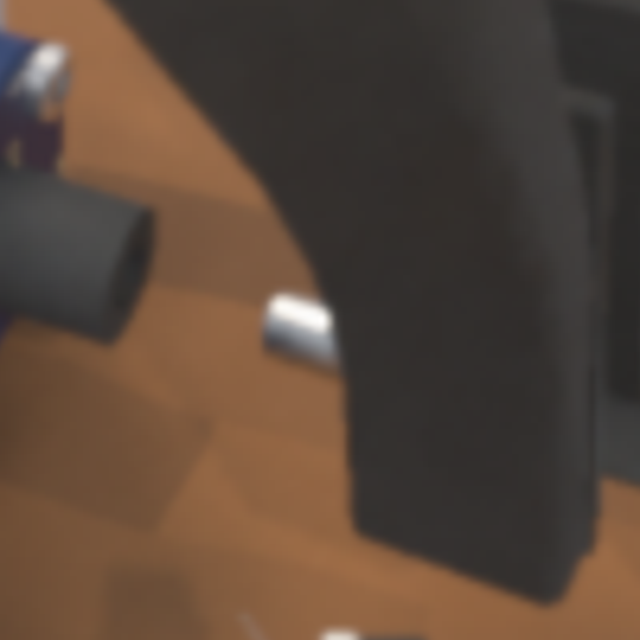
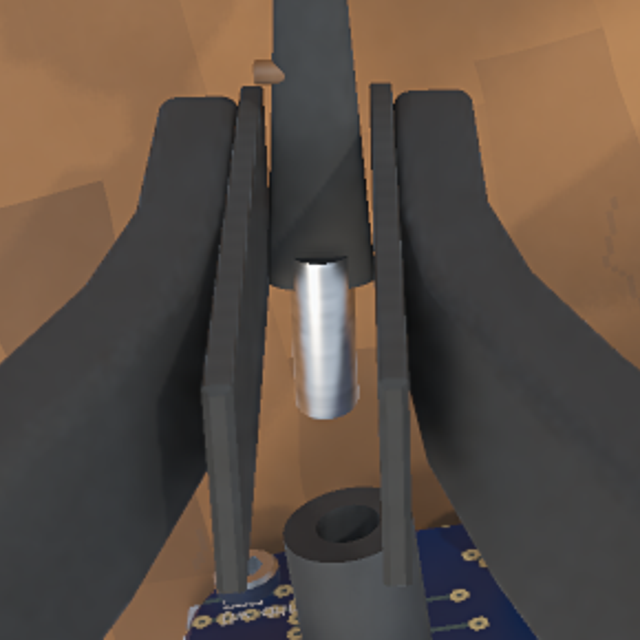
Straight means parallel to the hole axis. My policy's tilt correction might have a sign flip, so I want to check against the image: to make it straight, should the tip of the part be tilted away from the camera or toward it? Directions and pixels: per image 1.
The tip should be tilted toward the camera.

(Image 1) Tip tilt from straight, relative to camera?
10° away from the camera.
